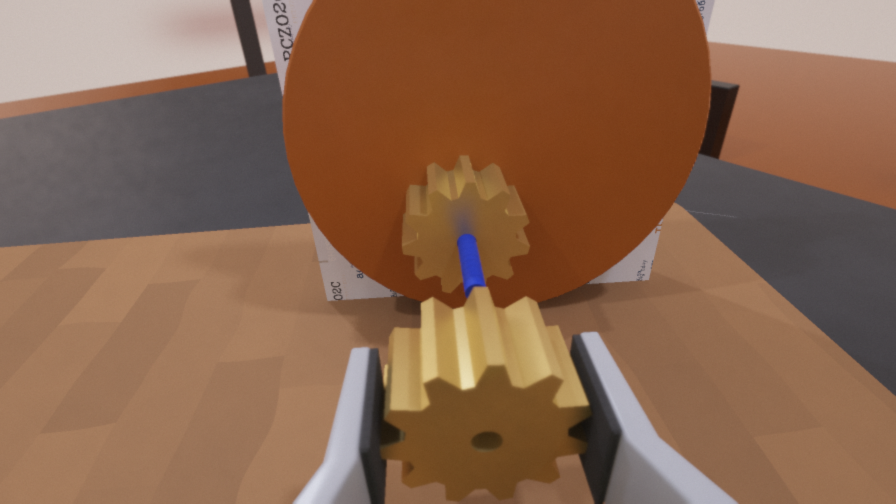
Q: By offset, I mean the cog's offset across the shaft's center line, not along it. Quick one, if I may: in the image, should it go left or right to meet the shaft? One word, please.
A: right
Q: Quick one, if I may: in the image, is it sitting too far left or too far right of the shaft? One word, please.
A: left
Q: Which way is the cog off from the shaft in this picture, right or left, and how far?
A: Left, 3 mm
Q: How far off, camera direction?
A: 1 mm too far from the camera.
